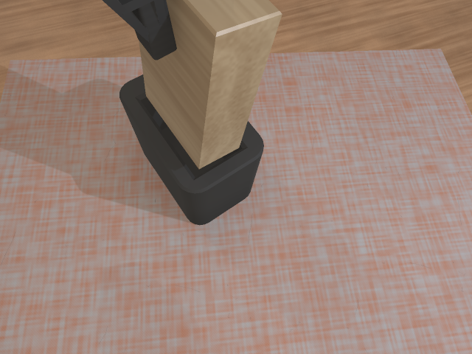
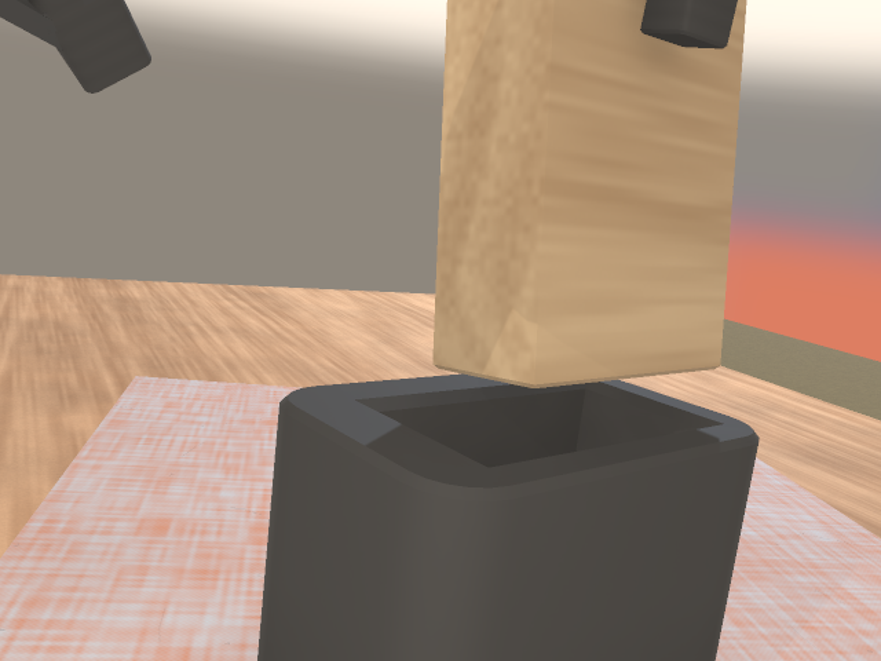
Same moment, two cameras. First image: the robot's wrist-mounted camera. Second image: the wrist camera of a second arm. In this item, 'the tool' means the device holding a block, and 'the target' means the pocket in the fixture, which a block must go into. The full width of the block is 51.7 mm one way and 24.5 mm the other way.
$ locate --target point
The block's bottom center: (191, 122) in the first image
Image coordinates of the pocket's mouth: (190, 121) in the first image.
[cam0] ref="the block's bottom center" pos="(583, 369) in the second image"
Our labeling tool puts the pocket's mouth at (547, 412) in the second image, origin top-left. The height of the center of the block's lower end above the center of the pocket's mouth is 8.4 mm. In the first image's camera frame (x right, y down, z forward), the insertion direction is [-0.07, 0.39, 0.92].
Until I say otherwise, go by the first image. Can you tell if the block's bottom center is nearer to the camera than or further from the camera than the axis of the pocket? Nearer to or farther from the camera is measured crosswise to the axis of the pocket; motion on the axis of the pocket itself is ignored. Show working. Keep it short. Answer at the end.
The first image: bottom at (191, 122), pocket at (190, 121)
The second image: bottom at (583, 369), pocket at (547, 412)
Let g be the gap along the axis, d the offset away from the first image's camera, and s the offset to the right in the first image
s ≈ 0.8 mm
In the first image it looks -0.4 mm out along the axis: 0.55 g + 0.84 d = -0.4
In the second image it looks 8.9 mm out along the axis: 0.96 g - 0.1 d + 0.24 s = 8.9
Solving: g = 8.4 mm, d = -6.0 mm
=> Nearer
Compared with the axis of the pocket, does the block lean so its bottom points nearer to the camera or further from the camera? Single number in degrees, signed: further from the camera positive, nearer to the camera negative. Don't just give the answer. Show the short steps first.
If it were straight, the block would be seen about 33° from end-on
It's seen about 37° from end-on
Its top leans 37 - 33 = 4° further from the camera, so its bottom points nearer to the camera
=> -4
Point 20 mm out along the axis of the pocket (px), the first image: (187, 99)
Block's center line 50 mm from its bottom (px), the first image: (196, 43)
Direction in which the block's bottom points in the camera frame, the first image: [-0.16, 0.45, 0.88]
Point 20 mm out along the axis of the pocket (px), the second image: (563, 305)
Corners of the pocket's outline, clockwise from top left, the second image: (370, 402), (587, 379), (709, 422), (489, 461)
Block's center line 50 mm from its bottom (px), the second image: (598, 91)
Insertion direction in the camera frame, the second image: [-0.12, 0.98, 0.18]
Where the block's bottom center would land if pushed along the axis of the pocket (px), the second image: (576, 412)
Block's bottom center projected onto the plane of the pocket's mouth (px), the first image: (192, 130)
